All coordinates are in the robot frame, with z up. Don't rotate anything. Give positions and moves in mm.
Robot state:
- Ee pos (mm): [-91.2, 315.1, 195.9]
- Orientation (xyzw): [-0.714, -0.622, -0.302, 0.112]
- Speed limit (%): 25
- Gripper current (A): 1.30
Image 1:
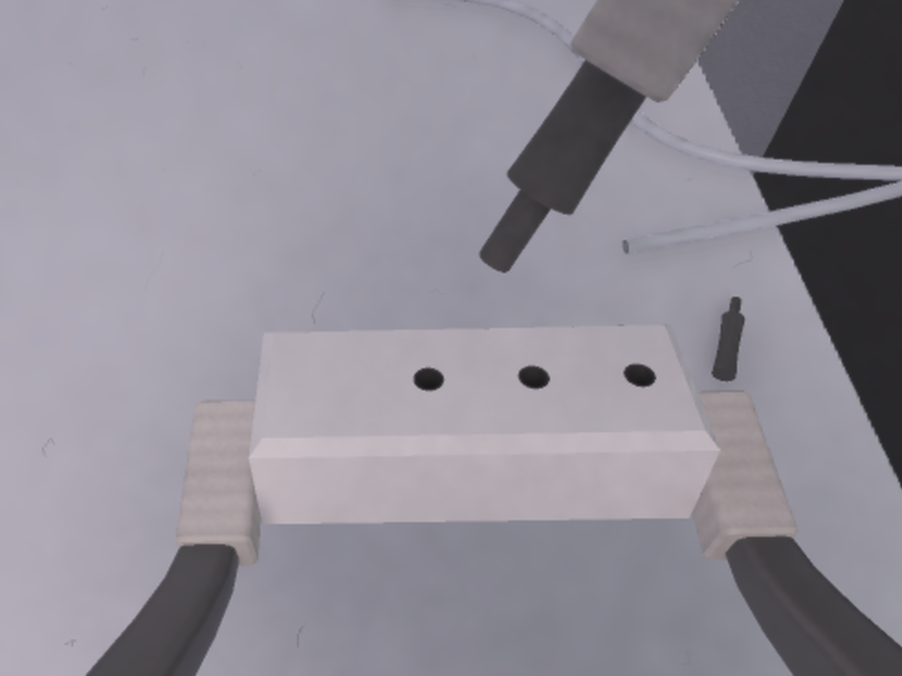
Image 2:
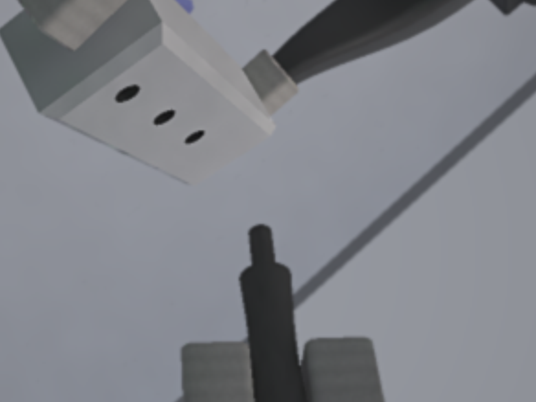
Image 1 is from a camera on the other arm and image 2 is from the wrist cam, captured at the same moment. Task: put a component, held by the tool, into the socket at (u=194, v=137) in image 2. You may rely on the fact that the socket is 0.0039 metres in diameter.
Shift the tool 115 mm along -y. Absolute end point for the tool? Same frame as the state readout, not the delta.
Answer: [-91.2, 200.1, 195.9]
